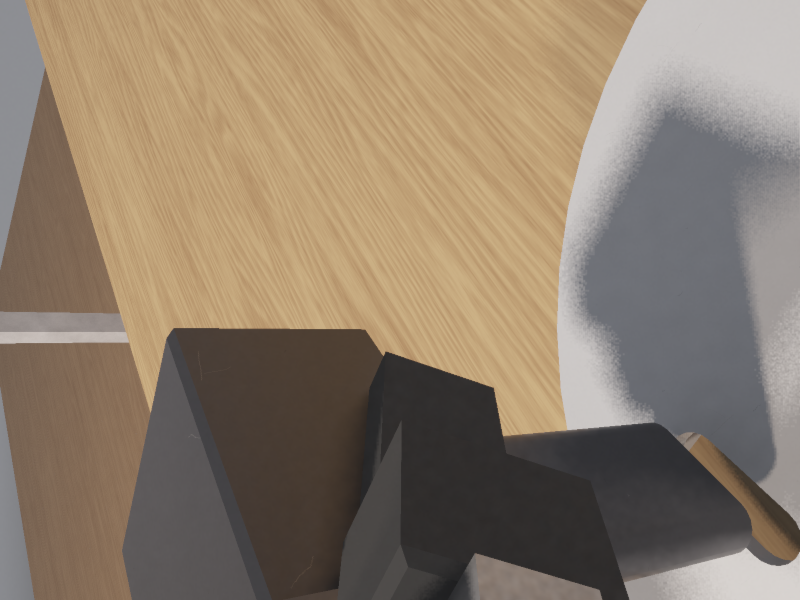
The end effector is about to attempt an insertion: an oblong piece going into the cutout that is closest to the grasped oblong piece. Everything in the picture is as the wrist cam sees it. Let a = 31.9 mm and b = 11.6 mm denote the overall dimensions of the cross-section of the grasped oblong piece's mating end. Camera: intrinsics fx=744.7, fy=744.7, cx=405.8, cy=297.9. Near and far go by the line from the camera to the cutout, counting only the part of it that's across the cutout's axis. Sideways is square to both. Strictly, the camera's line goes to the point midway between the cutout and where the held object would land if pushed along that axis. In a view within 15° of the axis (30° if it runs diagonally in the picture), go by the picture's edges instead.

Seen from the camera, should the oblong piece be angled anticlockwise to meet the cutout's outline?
No

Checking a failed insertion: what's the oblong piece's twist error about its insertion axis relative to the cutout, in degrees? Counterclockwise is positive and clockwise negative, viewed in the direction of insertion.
1.6°

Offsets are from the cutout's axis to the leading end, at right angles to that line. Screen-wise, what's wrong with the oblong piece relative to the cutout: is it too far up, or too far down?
It's too far up on the screen.

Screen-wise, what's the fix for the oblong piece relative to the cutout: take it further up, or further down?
Take it further down on the screen.

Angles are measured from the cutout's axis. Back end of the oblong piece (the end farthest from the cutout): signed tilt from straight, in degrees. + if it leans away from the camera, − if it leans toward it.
5.9°

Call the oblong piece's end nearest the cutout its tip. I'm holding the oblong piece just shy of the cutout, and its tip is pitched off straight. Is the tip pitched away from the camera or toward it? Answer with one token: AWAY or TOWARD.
TOWARD

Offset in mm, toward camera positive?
-2.5 mm

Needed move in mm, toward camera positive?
2.5 mm

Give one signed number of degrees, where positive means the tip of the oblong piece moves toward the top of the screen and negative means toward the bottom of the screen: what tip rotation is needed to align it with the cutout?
2.6

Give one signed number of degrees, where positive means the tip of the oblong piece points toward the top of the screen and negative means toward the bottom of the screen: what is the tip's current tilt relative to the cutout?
-2.6
